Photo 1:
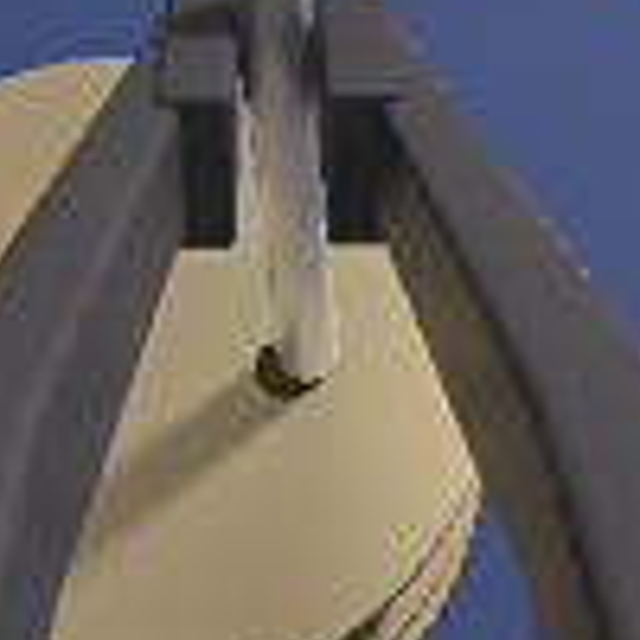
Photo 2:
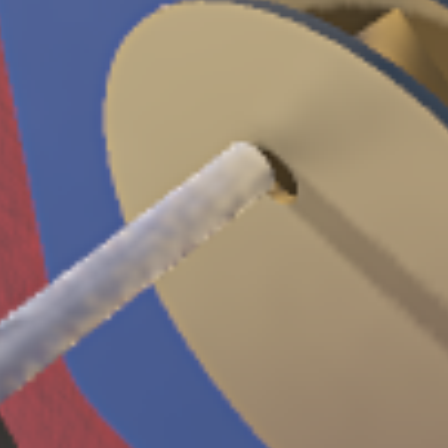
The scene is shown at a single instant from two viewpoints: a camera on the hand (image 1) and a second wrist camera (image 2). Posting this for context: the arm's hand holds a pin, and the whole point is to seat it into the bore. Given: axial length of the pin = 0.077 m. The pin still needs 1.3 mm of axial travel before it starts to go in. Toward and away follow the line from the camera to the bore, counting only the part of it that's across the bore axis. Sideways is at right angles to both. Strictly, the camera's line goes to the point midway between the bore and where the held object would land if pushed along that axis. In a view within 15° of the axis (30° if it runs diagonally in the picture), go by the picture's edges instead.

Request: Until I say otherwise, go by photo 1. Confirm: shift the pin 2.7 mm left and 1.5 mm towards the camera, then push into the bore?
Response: No. Tilt the pin's rear end 3° right, pivoting on its leading end. Then make that move, and push it straight in.
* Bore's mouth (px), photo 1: [287, 368]
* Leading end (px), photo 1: [307, 353]
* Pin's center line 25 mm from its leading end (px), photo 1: [295, 241]
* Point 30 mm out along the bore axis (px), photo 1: [285, 233]
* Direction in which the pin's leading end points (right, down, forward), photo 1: [0.05, 0.69, 0.73]
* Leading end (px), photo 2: [253, 166]
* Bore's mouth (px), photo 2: [274, 177]
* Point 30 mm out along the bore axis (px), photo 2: [107, 293]
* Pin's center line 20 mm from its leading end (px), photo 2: [148, 247]
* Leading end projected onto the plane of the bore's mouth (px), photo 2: [260, 161]
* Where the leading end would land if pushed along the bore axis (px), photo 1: [307, 358]
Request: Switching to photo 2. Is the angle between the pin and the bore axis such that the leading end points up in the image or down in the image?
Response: Up
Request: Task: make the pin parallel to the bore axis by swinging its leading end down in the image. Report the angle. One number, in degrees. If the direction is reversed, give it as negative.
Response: 3
